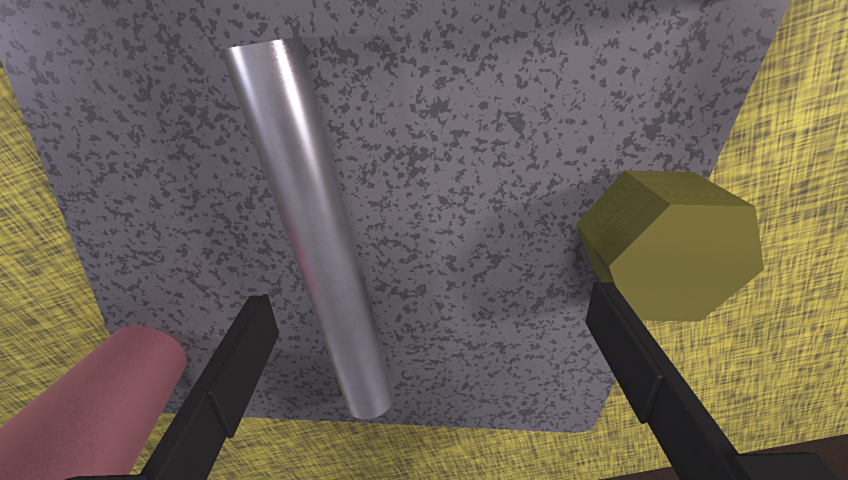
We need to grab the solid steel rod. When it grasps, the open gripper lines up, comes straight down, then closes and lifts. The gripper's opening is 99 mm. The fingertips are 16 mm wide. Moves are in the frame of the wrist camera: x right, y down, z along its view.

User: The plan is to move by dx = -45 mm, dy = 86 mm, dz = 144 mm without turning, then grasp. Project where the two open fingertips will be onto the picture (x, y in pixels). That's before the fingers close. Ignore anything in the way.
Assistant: [288, 399] and [433, 394]

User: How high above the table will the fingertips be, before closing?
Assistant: 14 mm

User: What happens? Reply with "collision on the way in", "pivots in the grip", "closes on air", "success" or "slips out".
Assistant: pivots in the grip

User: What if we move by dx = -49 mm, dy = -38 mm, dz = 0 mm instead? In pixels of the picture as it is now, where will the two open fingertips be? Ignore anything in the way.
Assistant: [117, 192] and [430, 179]

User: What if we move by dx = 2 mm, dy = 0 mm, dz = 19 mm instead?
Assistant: [299, 304] and [572, 293]

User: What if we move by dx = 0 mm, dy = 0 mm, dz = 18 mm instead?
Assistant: [292, 304] and [568, 294]

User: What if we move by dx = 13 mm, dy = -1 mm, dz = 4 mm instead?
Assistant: [318, 307] and [622, 295]

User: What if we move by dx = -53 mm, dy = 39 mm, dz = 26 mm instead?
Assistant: [160, 403] and [419, 393]

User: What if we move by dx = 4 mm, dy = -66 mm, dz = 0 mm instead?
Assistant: [287, 106] and [602, 92]

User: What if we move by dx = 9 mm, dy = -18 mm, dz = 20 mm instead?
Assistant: [320, 254] and [591, 244]
